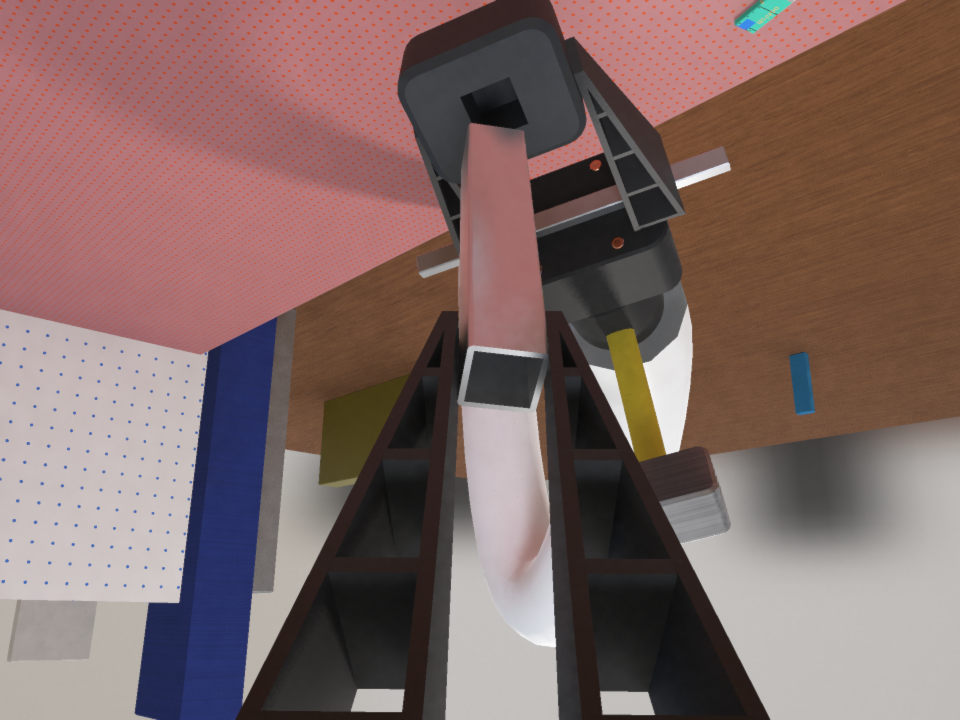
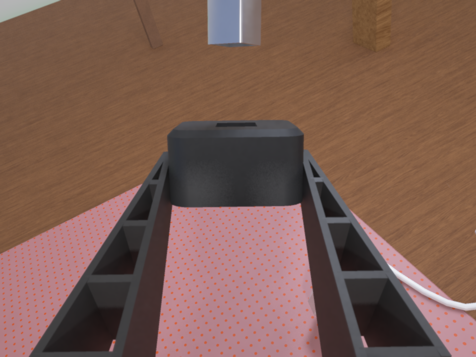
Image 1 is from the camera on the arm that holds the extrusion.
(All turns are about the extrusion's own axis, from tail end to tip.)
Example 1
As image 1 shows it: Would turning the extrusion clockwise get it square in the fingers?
no
